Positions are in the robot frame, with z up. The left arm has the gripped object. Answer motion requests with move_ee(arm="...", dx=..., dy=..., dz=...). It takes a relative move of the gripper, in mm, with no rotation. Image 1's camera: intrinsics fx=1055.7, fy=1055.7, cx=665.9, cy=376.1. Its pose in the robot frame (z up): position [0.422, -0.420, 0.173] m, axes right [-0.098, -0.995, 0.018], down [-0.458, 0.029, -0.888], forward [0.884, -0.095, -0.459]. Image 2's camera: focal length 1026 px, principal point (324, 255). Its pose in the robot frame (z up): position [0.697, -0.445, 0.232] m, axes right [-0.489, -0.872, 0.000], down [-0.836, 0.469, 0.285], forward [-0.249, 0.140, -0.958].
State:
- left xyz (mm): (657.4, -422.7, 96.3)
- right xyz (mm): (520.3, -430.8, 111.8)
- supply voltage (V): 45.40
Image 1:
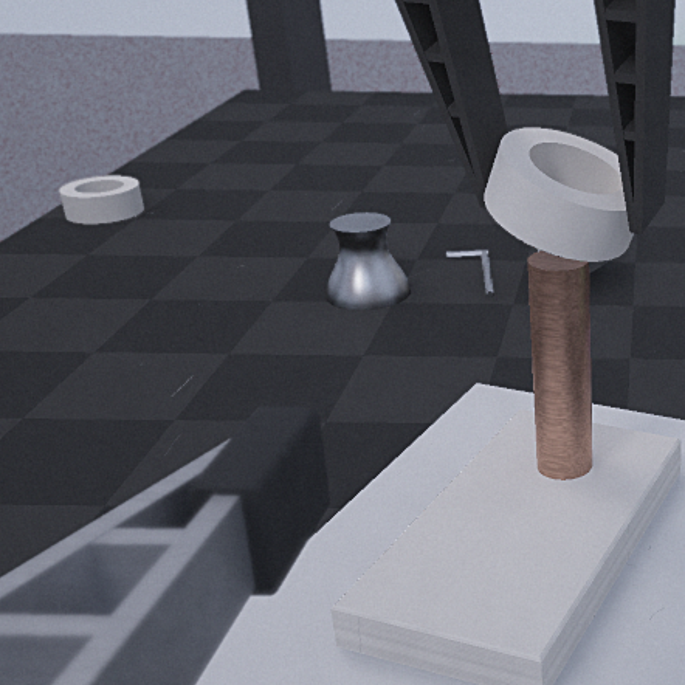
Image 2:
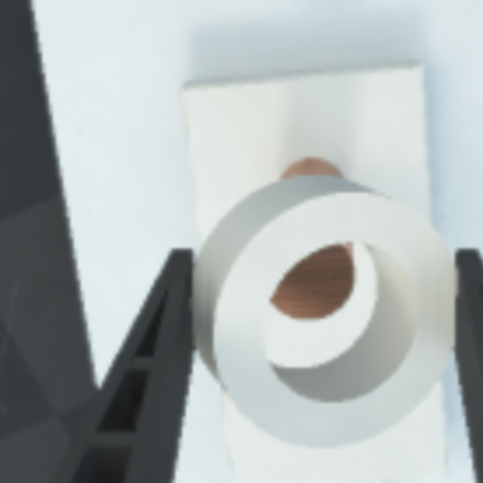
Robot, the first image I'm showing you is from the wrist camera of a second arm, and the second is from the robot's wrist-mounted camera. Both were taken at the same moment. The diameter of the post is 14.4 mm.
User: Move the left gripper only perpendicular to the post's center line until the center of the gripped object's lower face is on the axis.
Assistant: move_ee(arm="left", dx=-0.3, dy=0.1, dz=0.0)
